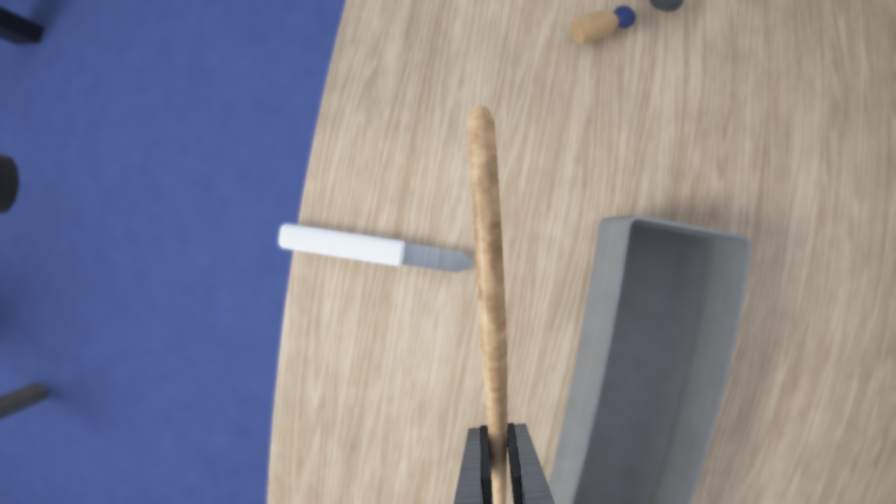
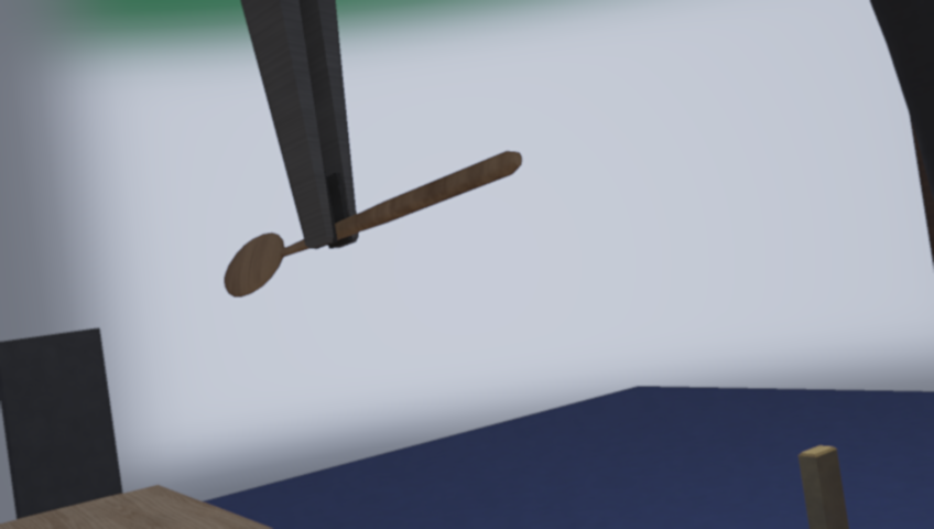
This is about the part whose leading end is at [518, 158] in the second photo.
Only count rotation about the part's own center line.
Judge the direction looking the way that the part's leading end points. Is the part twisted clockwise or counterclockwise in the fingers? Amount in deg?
counterclockwise, 24°
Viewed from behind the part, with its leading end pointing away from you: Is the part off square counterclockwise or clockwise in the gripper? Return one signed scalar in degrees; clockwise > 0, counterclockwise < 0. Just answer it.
-24
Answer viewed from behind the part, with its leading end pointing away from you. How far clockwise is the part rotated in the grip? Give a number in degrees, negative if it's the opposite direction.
-24
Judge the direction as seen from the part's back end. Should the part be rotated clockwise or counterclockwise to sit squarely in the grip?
clockwise
